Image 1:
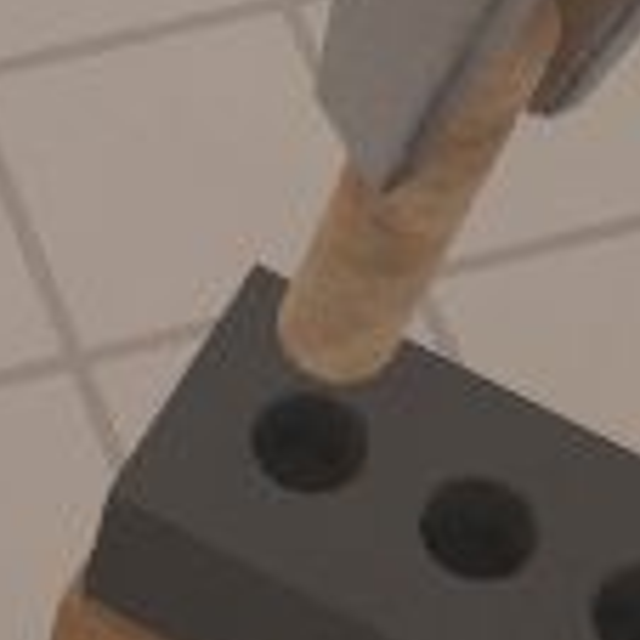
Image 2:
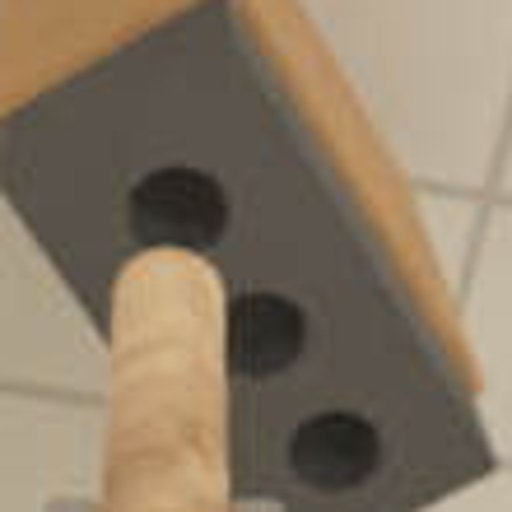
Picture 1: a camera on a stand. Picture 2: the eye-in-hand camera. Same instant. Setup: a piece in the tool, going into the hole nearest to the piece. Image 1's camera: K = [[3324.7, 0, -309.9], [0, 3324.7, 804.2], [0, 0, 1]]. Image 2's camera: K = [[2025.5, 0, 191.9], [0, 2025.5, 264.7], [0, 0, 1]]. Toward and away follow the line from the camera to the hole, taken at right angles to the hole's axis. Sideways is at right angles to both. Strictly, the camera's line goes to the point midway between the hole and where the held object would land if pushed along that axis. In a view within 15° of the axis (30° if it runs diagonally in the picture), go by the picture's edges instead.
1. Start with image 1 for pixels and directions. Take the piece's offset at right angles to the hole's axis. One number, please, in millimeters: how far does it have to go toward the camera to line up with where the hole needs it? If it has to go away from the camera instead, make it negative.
-1.4 mm
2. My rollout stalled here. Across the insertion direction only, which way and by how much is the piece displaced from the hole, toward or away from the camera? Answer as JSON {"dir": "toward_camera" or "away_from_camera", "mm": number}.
{"dir": "toward_camera", "mm": 1.4}
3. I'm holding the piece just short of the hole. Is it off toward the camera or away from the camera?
It's off toward the camera.
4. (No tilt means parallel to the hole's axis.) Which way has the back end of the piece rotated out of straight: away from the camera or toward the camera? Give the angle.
Toward the camera, 6°
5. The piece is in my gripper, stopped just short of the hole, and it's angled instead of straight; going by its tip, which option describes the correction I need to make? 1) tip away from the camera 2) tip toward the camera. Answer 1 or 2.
2
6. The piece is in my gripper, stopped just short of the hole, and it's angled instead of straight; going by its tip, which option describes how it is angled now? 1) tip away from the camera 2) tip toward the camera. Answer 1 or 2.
1
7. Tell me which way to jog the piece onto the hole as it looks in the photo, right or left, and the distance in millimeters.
Right, 1.1 millimeters
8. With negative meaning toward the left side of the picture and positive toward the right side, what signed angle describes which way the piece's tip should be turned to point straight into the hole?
+3°
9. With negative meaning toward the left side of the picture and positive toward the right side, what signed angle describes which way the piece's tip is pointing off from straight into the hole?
-3°
